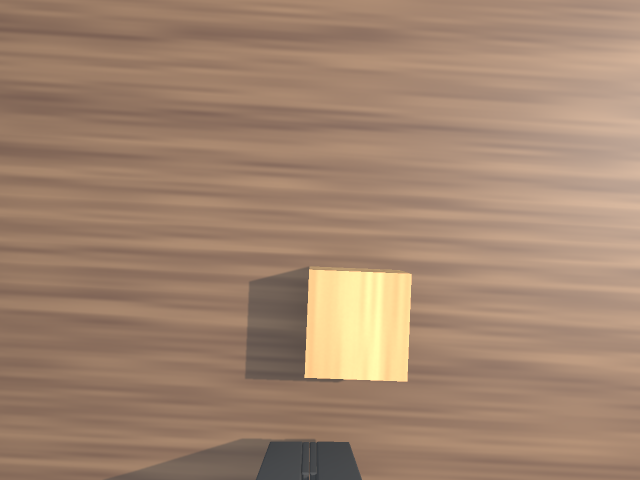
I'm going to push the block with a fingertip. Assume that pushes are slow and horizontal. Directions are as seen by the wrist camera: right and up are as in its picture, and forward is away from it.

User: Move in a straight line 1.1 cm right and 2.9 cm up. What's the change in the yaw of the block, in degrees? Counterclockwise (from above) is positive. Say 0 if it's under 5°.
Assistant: 0

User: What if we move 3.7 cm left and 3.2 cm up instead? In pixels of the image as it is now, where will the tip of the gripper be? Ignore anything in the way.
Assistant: [182, 349]
